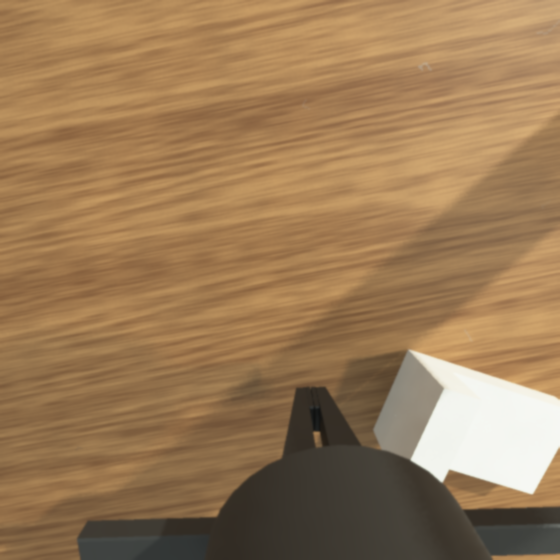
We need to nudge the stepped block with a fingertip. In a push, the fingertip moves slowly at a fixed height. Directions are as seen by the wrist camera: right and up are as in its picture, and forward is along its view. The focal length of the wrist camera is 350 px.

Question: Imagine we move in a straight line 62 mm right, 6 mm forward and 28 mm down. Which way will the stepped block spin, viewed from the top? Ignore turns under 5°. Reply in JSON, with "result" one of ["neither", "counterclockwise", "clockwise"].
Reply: {"result": "counterclockwise"}

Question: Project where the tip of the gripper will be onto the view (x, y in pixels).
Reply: (444, 454)

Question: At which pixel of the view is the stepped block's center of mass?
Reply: (460, 422)
